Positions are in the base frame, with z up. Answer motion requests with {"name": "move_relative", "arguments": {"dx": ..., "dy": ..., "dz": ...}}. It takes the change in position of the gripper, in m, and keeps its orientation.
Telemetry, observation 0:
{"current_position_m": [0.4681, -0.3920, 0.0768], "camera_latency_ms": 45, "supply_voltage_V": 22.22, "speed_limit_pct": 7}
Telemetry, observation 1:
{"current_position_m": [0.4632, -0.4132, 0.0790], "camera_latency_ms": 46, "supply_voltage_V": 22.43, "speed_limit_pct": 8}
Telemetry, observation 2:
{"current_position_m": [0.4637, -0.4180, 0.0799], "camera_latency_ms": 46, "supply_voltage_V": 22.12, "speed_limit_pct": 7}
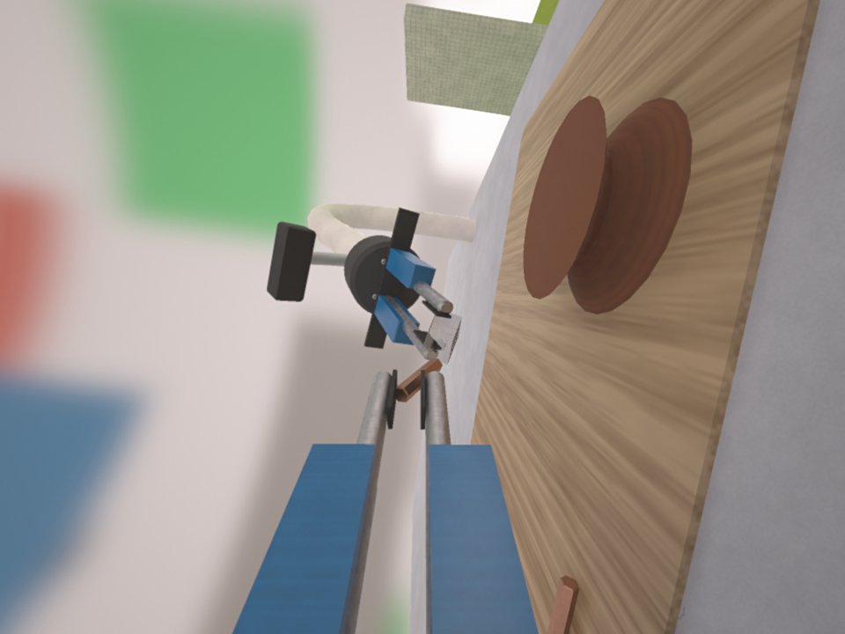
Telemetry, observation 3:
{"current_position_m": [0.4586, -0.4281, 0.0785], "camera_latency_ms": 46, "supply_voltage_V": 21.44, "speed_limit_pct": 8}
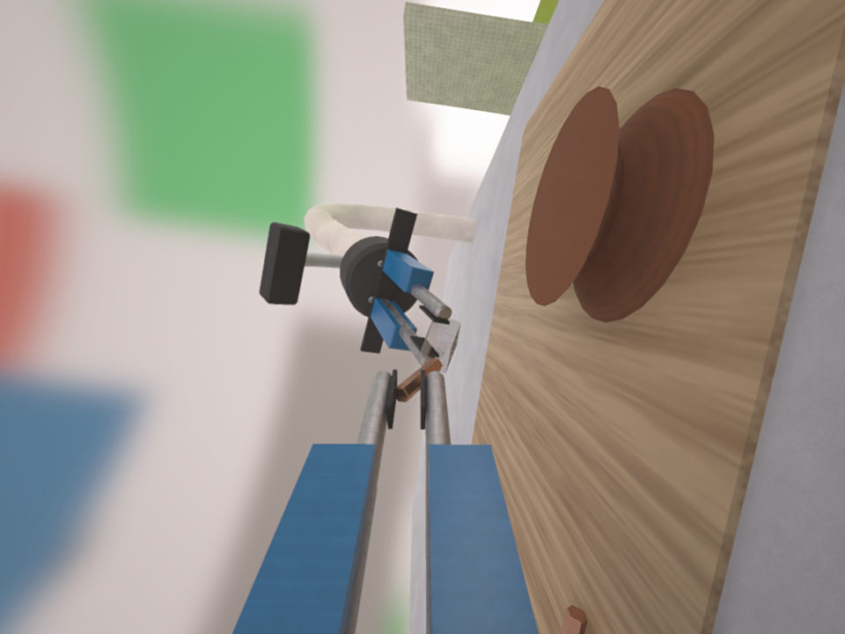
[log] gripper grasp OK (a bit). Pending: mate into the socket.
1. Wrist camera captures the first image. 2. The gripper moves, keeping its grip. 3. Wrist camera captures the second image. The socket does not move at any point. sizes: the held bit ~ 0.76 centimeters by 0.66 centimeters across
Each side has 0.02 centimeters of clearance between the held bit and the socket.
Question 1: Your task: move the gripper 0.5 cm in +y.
{"name": "move_relative", "arguments": {"dx": 0.0000, "dy": 0.0050, "dz": 0.0000}}

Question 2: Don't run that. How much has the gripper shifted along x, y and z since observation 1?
[-0.0046, -0.0149, -0.0005]
